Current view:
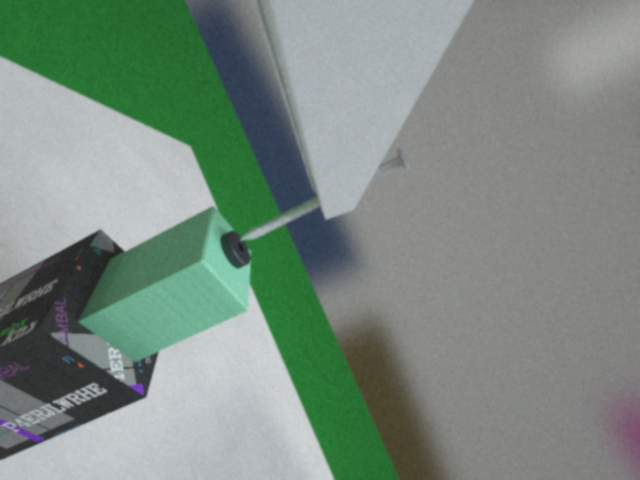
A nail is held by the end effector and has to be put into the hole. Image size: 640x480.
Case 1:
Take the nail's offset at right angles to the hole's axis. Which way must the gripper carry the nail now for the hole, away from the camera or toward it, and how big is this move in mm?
Away from the camera, 5.6 mm.

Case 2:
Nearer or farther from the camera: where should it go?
farther

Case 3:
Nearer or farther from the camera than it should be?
nearer

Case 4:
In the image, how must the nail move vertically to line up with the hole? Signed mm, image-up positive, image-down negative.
-2.4 mm
